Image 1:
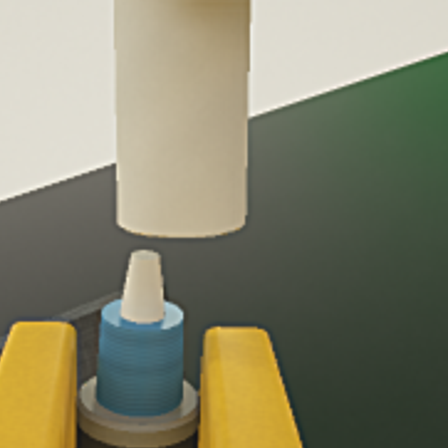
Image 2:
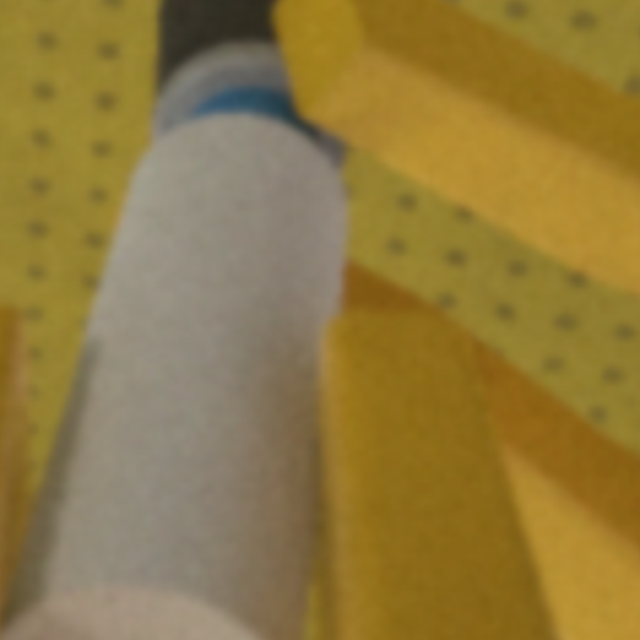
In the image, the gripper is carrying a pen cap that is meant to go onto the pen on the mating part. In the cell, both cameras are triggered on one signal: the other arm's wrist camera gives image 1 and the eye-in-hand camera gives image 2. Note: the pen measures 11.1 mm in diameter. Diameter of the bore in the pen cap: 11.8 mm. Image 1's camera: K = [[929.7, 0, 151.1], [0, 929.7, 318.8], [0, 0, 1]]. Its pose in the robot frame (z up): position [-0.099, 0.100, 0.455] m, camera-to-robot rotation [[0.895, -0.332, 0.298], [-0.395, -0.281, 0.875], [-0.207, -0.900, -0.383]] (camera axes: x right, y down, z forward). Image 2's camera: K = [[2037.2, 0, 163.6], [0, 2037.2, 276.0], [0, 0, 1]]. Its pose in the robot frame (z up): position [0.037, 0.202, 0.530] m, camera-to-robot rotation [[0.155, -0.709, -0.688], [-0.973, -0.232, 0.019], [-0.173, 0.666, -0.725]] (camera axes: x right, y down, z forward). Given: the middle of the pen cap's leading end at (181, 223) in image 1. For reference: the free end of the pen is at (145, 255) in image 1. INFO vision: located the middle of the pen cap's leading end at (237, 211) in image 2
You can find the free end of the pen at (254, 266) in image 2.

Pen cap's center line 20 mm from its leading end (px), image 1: (182, 52)
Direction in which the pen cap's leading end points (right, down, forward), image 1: [0.01, 0.95, 0.32]
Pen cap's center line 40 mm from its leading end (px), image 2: (166, 565)
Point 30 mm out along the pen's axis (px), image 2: (263, 519)
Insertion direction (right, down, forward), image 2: [0.02, -0.51, 0.86]
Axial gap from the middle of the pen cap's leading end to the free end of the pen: 0.0026 m
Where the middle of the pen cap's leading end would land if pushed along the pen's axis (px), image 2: (237, 193)
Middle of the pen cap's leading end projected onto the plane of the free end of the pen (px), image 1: (180, 244)
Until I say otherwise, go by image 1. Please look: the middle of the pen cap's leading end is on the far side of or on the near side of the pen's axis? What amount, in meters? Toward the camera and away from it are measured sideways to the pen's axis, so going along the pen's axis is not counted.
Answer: Far side, 0.0046 m
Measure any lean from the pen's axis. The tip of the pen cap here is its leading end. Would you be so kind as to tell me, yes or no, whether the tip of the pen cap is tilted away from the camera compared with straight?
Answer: No
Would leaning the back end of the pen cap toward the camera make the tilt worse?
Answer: No
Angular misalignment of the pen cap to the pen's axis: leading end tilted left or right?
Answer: Right
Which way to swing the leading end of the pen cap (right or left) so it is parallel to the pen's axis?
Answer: Left
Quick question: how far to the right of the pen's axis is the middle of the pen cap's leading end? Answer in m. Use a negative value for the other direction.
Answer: 0.0041
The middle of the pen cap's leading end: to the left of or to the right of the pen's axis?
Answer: Right
